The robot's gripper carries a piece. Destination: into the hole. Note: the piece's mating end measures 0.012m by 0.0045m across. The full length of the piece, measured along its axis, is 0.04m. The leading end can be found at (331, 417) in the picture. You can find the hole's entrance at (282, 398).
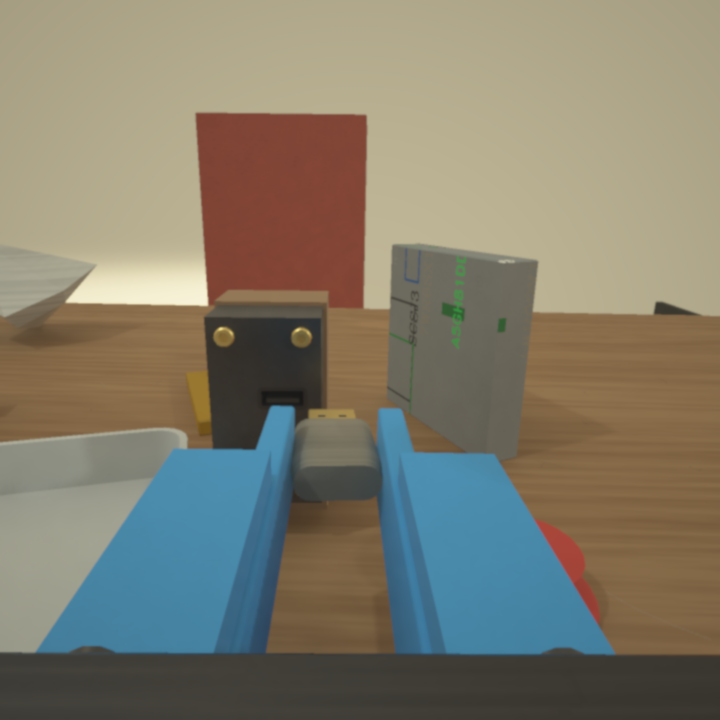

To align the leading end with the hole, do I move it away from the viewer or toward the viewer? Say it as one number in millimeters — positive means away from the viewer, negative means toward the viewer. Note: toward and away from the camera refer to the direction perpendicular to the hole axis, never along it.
2.8
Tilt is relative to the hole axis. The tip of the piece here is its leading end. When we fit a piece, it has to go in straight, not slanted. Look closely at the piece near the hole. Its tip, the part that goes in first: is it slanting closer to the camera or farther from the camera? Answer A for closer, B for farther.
B
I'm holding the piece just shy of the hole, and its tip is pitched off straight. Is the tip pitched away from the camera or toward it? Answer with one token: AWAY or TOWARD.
AWAY
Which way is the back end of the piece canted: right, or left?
It's canted right.
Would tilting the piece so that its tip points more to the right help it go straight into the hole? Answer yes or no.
yes
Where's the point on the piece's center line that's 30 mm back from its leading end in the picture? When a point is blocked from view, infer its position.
(336, 462)
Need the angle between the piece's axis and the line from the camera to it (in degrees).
19 degrees
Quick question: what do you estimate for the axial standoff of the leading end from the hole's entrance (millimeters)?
14.4 mm
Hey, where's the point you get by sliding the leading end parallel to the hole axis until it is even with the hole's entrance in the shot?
(332, 397)
